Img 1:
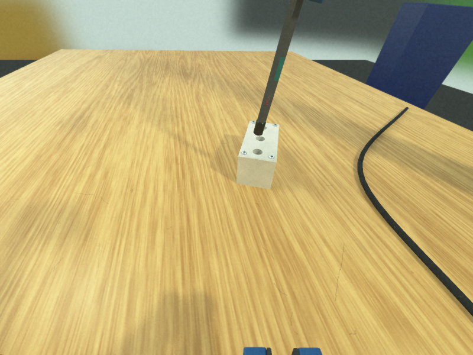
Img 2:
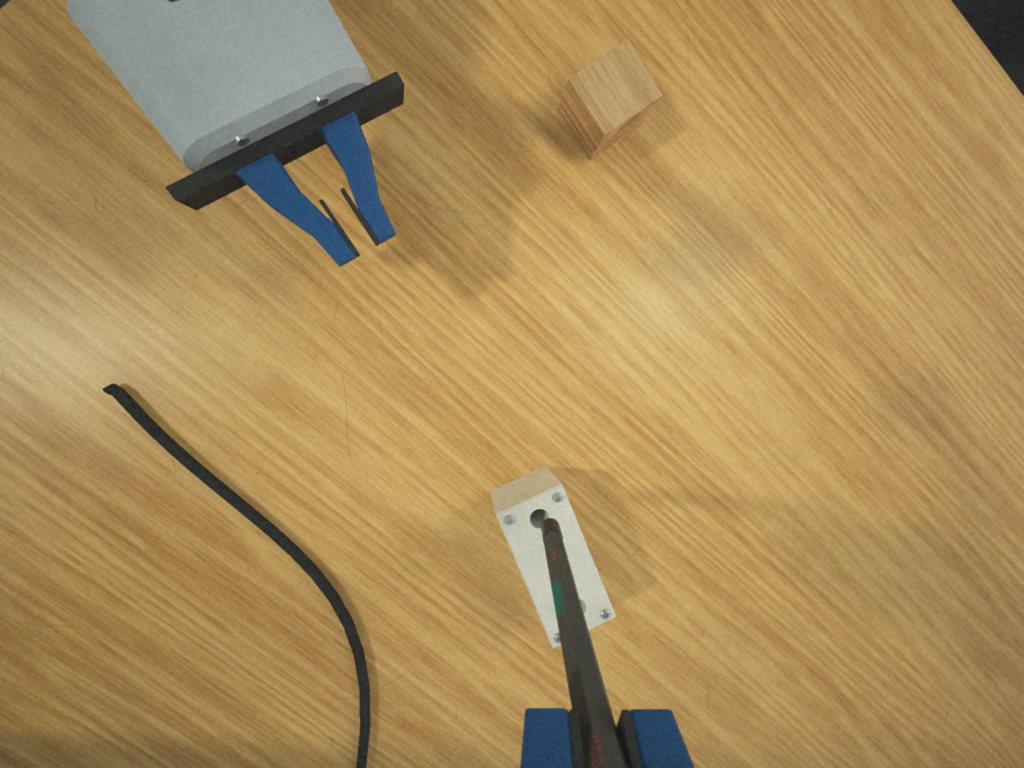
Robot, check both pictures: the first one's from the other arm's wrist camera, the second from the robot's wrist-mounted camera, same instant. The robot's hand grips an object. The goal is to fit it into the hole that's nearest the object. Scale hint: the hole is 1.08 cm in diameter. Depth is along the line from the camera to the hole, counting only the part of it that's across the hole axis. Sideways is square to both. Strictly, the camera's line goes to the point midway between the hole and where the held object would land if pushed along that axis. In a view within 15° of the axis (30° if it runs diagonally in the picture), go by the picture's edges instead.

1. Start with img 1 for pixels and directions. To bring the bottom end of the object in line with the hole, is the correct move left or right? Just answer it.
right

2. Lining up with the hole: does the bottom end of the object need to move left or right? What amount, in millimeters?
right, 2.5 mm

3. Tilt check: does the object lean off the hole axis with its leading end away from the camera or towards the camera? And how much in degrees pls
away, 2°

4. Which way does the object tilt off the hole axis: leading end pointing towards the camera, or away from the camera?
away

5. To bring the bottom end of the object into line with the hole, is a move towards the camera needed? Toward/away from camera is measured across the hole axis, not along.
no

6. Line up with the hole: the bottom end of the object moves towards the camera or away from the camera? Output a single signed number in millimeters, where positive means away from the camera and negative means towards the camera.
5.1

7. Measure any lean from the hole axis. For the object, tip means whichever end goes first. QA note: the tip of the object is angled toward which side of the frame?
Left

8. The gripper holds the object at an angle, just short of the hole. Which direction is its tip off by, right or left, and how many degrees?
Left, 8 degrees
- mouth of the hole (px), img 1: (257, 151)
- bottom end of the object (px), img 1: (257, 133)
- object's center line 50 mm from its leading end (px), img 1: (273, 79)
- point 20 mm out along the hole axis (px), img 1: (260, 135)
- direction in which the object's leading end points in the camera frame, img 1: [-0.17, 0.69, 0.70]
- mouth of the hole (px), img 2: (539, 518)
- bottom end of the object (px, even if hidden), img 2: (550, 526)
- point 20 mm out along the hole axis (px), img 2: (547, 534)
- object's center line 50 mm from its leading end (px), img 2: (564, 588)
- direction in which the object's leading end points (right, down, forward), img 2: [0.00, -0.05, 1.00]
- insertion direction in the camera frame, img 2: [-0.13, -0.03, 0.99]
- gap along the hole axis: 23.9 mm
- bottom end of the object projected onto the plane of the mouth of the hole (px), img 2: (539, 508)
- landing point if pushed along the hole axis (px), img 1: (254, 154)
